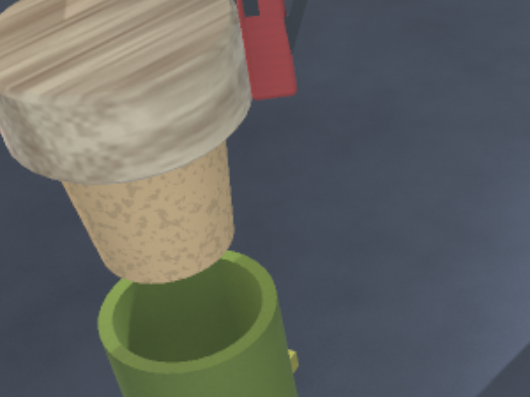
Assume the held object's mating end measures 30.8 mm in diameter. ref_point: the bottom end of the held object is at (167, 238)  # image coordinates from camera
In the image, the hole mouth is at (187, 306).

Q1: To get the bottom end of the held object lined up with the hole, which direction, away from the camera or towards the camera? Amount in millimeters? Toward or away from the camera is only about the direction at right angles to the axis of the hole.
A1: 0.0 mm

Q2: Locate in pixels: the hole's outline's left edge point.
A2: (113, 327)

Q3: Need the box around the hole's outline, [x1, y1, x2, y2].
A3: [112, 257, 262, 362]

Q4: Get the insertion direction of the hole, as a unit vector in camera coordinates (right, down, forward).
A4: [0.08, 0.69, 0.72]

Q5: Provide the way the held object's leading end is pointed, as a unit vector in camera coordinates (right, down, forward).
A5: [0.08, 0.69, 0.72]

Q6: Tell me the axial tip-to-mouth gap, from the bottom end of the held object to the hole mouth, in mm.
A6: 18.7 mm

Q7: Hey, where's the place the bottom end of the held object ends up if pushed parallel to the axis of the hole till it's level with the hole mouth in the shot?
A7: (187, 306)

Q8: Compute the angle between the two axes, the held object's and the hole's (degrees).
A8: 0°
